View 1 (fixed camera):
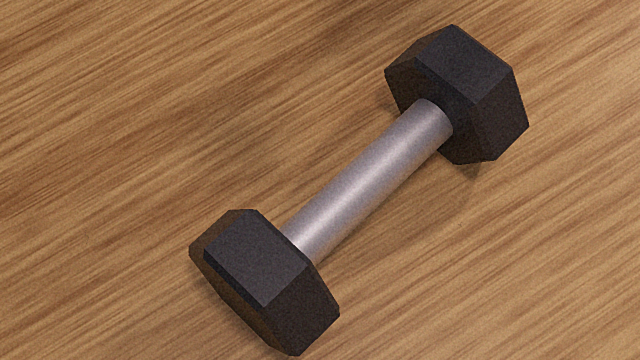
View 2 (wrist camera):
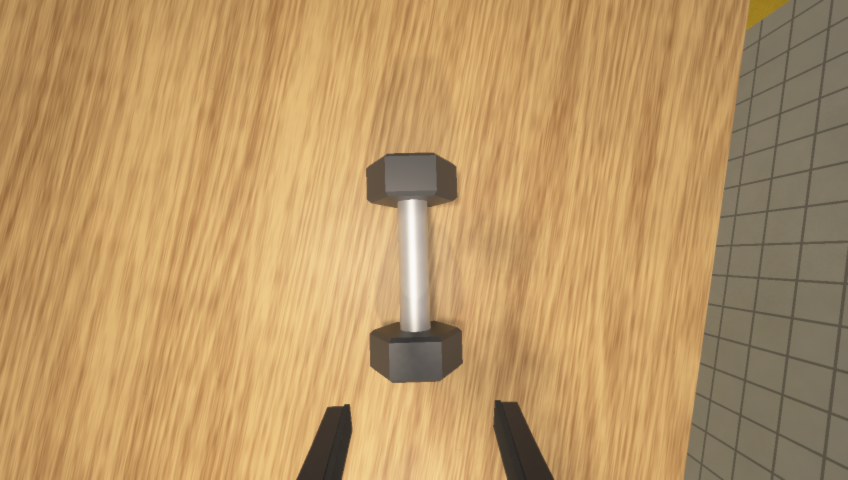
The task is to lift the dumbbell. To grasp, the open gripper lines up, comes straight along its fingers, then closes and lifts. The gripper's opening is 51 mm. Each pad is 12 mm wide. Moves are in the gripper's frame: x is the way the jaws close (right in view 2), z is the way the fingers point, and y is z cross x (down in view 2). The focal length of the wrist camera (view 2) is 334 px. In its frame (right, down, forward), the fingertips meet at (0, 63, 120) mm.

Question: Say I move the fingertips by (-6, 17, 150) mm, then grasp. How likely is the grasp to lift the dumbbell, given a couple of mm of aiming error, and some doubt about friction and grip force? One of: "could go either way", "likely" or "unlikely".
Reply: could go either way

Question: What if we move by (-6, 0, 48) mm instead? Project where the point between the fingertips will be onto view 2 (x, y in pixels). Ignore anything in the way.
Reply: (408, 338)

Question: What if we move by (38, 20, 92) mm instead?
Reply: (480, 324)

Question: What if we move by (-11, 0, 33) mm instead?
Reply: (398, 357)

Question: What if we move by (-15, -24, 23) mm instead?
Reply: (384, 324)

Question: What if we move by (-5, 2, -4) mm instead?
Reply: (408, 427)

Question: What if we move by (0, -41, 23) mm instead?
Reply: (420, 283)

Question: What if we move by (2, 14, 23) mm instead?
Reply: (427, 397)
